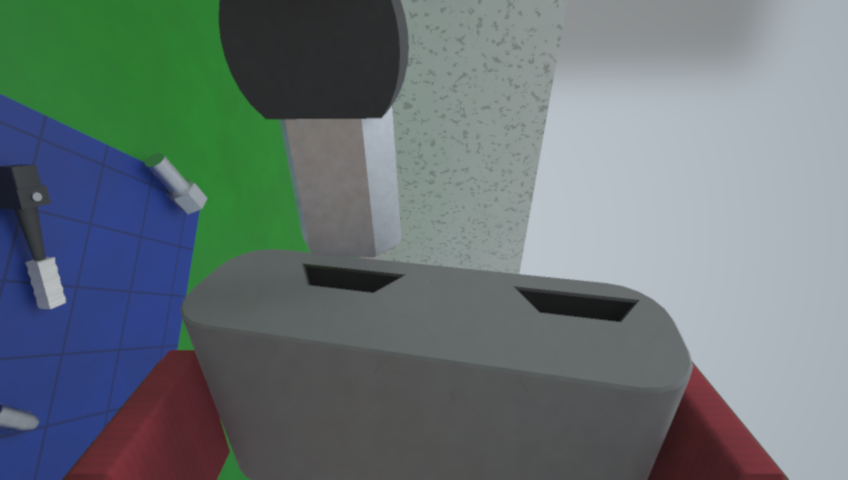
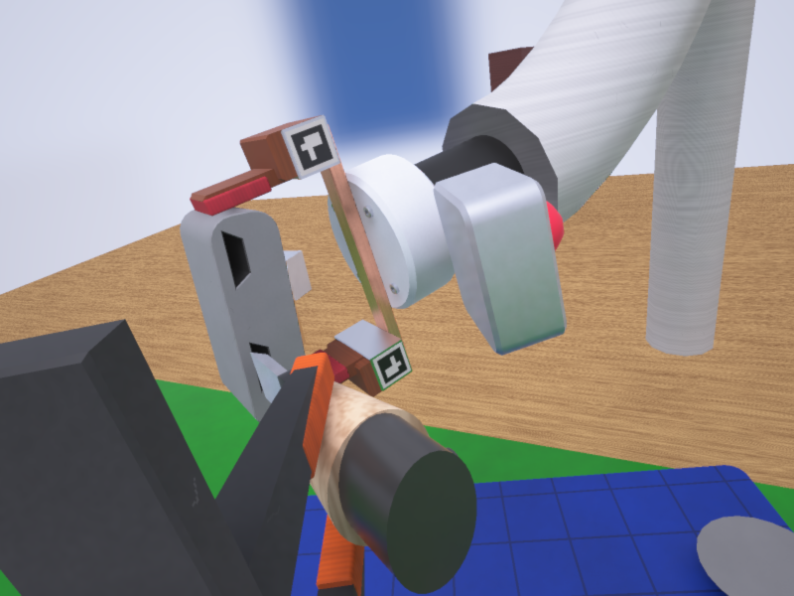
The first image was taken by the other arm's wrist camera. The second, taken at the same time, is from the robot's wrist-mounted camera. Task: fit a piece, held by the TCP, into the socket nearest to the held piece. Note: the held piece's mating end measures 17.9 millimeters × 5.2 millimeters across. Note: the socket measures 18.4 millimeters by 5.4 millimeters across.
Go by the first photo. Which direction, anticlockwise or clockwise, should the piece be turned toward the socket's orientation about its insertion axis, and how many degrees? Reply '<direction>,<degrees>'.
clockwise,5
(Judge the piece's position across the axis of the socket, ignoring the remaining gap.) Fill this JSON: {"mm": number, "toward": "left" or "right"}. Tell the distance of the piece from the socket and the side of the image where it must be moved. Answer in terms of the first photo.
{"mm": 1, "toward": "left"}
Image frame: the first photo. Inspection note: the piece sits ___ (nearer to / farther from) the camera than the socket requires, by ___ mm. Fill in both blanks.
Farther from, 2 mm
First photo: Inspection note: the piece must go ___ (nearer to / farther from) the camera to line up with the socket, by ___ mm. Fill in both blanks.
Nearer to, 2 mm
